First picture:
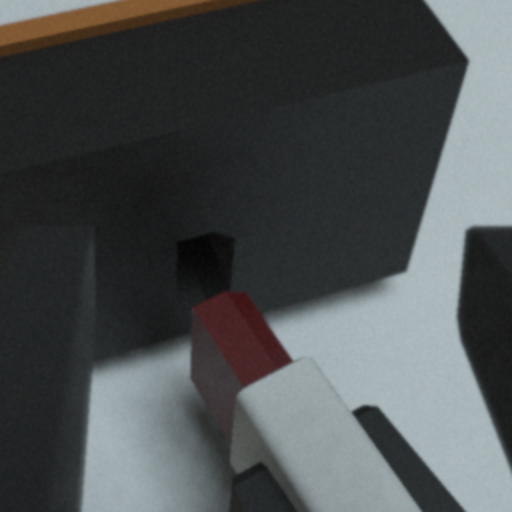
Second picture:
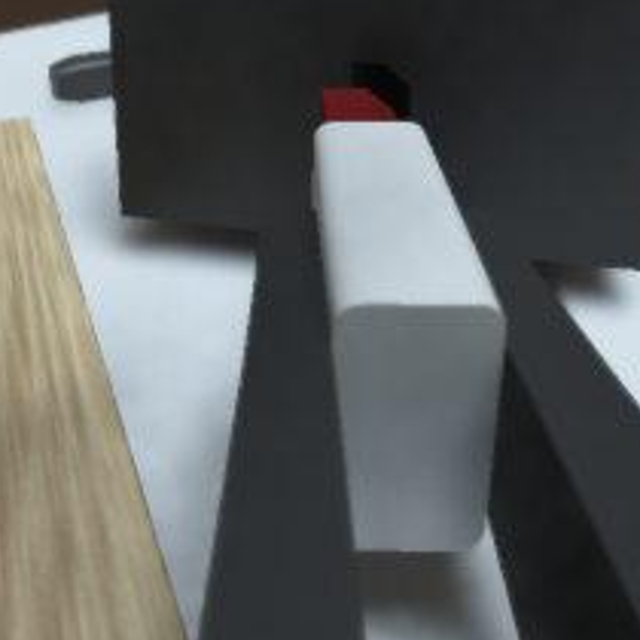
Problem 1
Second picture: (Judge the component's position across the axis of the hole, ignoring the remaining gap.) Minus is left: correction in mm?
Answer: 2 mm
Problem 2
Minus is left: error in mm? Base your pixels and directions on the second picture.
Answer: -2 mm
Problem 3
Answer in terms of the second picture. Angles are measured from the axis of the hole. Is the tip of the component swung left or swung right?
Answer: It's swung left.
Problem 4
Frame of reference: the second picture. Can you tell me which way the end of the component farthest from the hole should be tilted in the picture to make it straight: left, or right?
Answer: Left
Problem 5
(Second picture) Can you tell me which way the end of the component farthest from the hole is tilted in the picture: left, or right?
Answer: Right
